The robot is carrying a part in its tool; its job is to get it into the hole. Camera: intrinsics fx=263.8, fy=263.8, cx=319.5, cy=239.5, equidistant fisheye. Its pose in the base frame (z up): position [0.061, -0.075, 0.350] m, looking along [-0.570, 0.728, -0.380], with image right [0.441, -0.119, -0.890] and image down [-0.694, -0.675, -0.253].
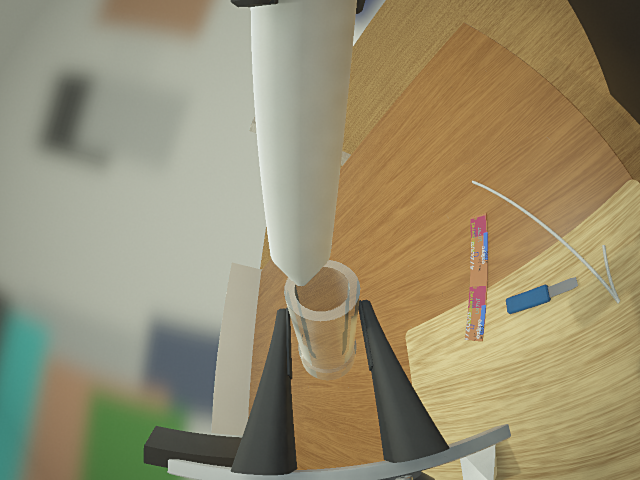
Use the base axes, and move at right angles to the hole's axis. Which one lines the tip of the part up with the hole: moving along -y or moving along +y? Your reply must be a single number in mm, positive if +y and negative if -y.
-5

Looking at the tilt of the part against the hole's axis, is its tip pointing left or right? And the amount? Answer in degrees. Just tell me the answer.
6 degrees left

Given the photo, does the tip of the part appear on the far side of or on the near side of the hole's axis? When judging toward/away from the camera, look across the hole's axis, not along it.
far side

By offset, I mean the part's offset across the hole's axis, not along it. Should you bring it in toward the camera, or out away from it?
In toward the camera

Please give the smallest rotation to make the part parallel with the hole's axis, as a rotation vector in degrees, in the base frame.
[-2, -6, 4]

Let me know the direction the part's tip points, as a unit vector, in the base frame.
[-0.91, 0.07, -0.41]

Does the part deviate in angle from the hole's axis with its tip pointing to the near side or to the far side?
far side

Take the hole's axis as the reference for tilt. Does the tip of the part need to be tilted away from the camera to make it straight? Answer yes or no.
no
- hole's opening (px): (322, 287)
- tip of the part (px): (301, 280)
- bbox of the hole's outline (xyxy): [294, 267, 349, 311]
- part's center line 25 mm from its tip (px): (300, 237)
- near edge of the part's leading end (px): (301, 286)
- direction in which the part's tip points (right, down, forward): [-0.05, 0.69, 0.73]

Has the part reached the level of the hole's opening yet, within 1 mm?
yes
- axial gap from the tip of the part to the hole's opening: 0 mm
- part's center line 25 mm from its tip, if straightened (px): (292, 234)
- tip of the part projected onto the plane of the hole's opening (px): (301, 281)
